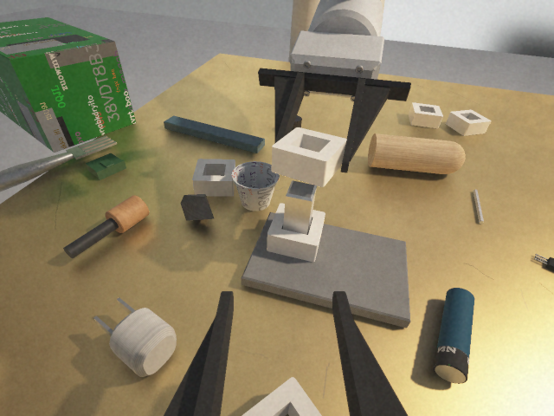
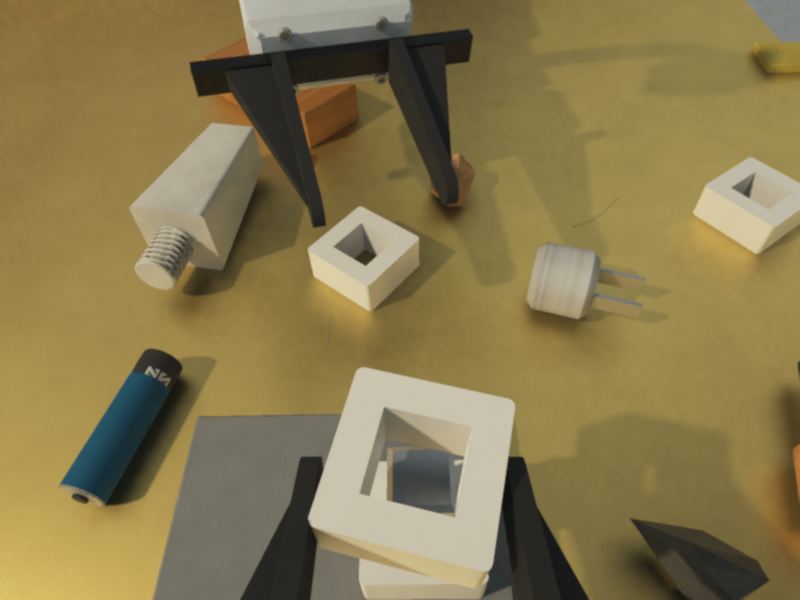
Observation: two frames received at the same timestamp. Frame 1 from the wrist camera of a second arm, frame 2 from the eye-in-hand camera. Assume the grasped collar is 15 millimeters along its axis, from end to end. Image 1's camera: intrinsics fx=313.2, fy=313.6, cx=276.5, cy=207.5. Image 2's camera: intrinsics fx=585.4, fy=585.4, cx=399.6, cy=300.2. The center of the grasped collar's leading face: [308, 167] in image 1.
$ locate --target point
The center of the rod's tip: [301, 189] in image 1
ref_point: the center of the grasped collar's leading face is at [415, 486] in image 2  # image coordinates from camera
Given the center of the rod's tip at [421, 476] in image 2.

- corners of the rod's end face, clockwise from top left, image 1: [293, 180], [314, 184], [310, 197], [288, 193]
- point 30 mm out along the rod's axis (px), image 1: [307, 142]
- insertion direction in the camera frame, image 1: [-0.05, 0.76, 0.65]
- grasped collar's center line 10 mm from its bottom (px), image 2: [416, 469]
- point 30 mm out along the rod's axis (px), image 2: [419, 410]
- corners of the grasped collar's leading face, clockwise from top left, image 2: [361, 399], [504, 432], [480, 590], [316, 547]
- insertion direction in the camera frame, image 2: [0.04, 0.63, 0.77]
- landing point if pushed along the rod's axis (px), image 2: [416, 506]
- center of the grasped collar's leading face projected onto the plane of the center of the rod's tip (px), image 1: [305, 183]
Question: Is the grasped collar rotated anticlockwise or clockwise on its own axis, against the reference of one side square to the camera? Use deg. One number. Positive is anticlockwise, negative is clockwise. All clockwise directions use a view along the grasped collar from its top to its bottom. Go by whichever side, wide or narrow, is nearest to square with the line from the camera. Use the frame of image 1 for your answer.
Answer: -21
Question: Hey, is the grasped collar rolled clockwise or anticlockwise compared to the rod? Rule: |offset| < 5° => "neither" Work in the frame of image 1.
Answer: clockwise
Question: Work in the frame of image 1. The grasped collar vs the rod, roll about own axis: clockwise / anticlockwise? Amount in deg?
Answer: clockwise, 14°
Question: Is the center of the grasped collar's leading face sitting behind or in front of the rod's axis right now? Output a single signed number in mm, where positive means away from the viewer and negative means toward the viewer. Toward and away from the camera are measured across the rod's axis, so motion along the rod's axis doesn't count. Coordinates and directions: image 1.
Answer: +6
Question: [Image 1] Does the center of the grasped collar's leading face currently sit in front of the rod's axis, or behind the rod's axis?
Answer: behind
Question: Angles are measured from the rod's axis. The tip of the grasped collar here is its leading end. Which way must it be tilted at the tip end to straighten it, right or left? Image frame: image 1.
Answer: left
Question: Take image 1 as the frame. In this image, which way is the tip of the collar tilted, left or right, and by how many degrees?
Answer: Right, 2 degrees
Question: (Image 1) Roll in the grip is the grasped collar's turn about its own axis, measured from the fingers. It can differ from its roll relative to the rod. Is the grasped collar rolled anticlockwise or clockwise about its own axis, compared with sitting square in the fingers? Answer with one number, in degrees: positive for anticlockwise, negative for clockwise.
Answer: -14
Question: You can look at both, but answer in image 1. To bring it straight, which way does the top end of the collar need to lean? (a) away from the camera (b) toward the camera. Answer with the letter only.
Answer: b
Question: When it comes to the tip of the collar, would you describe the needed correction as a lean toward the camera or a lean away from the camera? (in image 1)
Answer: Away
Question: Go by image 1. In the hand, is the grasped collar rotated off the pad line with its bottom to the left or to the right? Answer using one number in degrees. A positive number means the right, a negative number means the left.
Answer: 0
